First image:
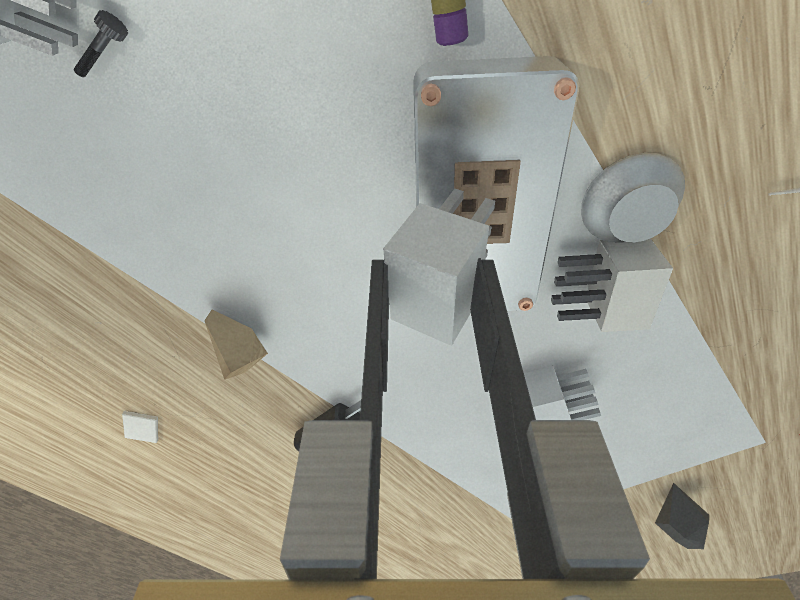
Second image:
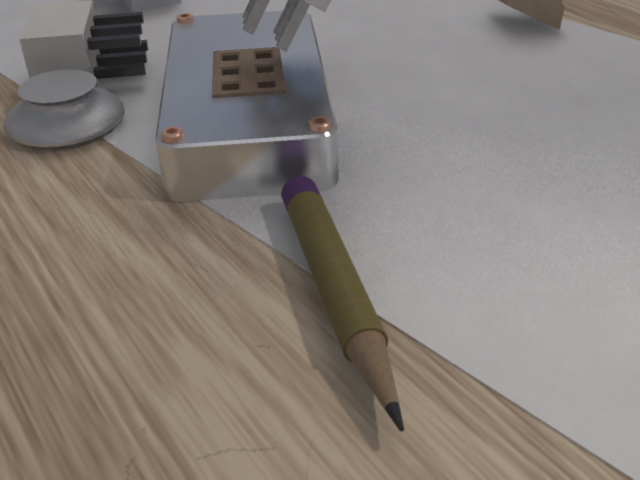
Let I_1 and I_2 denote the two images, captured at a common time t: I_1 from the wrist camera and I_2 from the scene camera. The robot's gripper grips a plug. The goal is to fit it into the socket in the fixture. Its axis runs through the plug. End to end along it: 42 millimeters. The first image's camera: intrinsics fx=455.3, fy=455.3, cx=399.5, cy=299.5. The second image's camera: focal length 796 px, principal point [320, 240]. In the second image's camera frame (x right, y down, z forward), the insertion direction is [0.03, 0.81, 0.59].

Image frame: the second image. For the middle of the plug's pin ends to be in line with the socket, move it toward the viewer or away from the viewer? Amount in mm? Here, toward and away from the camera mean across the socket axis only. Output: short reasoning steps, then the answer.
The second image: tip at [263, 33], socket at [247, 69]
The first image: tip at [471, 223], socket at [484, 206]
Let g be the gap along the axis, d the offset away from the second image's camera, and s the offset to the right in the second image
s ≈ 6.4 mm
In the second image it looks 11.6 mm out along the axis: 0.91 g + 0.41 d - 0.01 s = 11.6
In the first image it looks 4.9 mm out along the axis: 0.51 g + 0.82 d - 0.27 s = 4.9
Solving: g = 12.7 mm, d = 0.2 mm
Answer: Toward, 0.2 mm
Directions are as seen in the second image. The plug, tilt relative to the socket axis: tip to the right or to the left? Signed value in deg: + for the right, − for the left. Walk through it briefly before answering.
Tip at [263, 33]
10 mm back along its center line: [276, 6]
If it were straight, that would be at [261, 4]
The difference has a component of 15.2 px to the right
At about 3.01 px/mm, that's 15.2 / 3.01 = 5.0 mm
Its rear end leans asin(5.0 / 10) = 30° that way, so its tip points to the left
Answer: -30
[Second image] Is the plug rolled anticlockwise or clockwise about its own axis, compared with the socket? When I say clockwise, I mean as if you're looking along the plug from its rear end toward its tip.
Clockwise
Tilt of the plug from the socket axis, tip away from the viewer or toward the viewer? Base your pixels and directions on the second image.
Toward
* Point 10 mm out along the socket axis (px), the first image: [487, 219]
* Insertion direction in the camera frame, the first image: [0.00, -0.65, 0.76]
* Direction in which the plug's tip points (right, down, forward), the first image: [0.50, -0.69, 0.52]
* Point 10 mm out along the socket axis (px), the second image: [245, 42]
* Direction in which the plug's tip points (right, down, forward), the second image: [-0.46, 0.82, 0.34]
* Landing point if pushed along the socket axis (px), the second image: [266, 67]
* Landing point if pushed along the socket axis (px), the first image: [467, 207]
